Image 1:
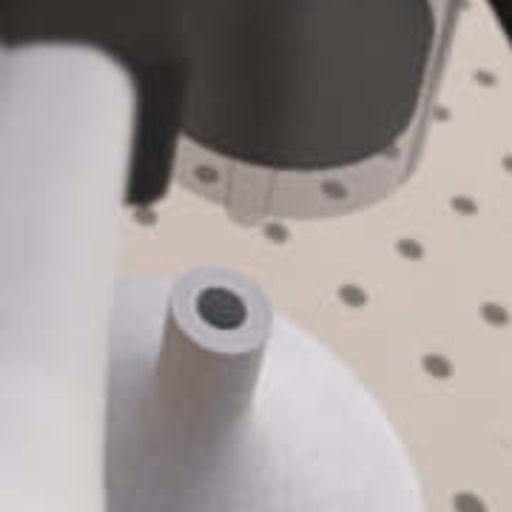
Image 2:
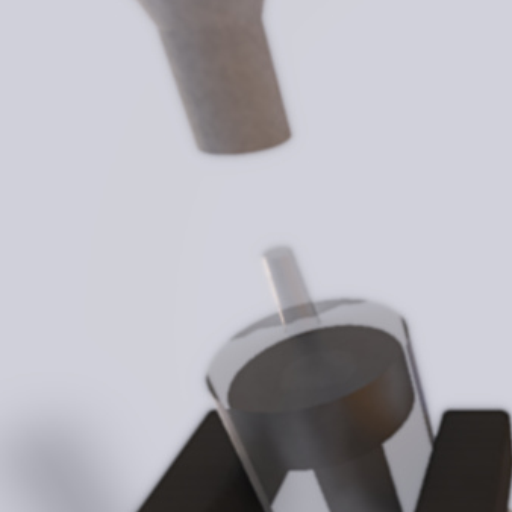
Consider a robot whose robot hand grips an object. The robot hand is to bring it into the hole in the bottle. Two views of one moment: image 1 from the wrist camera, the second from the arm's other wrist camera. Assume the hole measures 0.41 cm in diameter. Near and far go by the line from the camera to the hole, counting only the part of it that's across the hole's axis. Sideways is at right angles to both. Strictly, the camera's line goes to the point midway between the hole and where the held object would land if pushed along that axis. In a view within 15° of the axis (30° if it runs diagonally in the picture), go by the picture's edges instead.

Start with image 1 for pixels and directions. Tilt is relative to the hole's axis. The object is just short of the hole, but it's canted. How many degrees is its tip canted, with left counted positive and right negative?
-3°
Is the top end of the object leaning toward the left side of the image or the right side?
Left side
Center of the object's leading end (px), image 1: (245, 212)
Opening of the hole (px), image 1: (221, 308)
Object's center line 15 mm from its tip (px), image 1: (268, 69)
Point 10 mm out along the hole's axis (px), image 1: (240, 226)
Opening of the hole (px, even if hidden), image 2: (245, 140)
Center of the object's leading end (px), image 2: (276, 251)
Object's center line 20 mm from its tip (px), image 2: (328, 400)
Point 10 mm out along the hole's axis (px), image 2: (273, 236)
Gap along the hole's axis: 11.7 mm
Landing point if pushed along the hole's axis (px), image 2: (243, 140)
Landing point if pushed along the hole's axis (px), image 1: (223, 308)
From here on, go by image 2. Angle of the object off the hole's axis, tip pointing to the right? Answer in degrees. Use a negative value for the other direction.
-2
